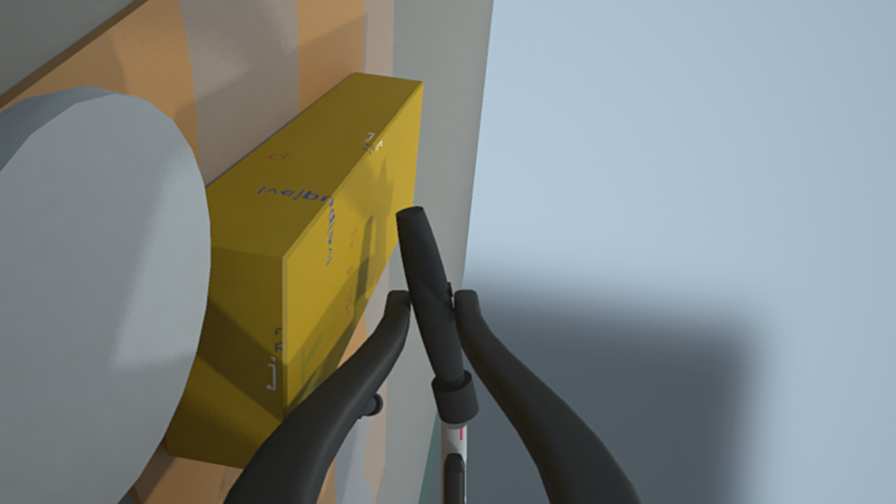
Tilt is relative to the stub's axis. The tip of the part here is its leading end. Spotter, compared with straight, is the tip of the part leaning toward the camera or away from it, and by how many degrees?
Away from the camera, 6.8°
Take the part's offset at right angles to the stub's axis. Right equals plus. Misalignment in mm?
2 mm
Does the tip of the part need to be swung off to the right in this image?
No.
